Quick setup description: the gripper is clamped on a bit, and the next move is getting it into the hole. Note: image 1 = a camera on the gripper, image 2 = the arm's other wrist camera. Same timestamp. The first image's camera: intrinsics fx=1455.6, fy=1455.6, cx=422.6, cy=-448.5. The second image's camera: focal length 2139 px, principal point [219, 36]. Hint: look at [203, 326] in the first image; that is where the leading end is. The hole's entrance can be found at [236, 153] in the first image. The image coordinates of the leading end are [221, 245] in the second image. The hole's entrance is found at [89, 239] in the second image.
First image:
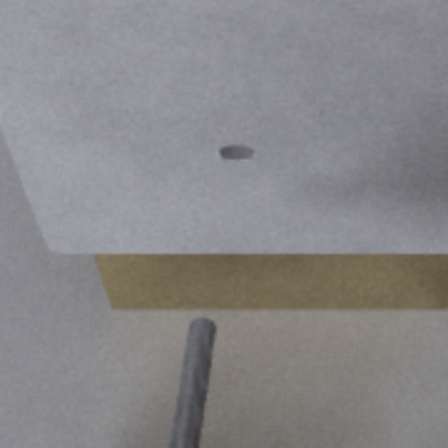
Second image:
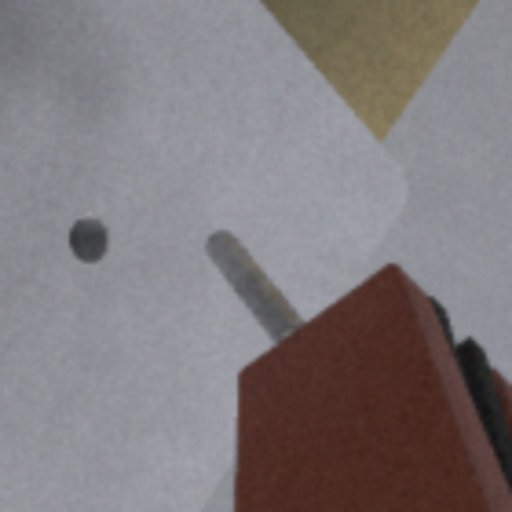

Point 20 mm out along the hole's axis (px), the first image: [223, 324]
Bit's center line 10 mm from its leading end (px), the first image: [192, 397]
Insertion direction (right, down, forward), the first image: [-0.01, -0.71, 0.71]
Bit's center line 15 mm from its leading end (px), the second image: [264, 300]
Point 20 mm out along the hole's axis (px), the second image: [204, 228]
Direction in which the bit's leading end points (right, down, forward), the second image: [-0.25, -0.23, 0.94]
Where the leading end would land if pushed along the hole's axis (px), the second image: [105, 254]
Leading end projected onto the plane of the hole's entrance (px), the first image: [217, 153]
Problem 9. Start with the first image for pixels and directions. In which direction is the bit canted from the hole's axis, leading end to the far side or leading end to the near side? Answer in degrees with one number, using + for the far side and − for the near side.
29
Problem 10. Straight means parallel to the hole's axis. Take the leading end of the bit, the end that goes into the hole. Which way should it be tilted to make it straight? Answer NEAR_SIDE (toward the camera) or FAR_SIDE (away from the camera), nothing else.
NEAR_SIDE
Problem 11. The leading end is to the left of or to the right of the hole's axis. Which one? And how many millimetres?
2.4 mm left
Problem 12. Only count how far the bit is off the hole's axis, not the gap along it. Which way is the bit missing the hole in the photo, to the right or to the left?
It's missing it to the left.
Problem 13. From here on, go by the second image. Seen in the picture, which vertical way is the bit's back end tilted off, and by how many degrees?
Down, 20°
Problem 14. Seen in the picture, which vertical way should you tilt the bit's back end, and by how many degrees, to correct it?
Up, 20°
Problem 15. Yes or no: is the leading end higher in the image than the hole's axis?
No
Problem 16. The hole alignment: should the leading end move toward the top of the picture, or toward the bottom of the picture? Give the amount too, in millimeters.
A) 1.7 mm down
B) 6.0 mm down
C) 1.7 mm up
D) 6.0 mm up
C
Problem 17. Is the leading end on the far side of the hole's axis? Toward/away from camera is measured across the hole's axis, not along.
Yes
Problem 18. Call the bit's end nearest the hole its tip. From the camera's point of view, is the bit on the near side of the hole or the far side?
The far side.
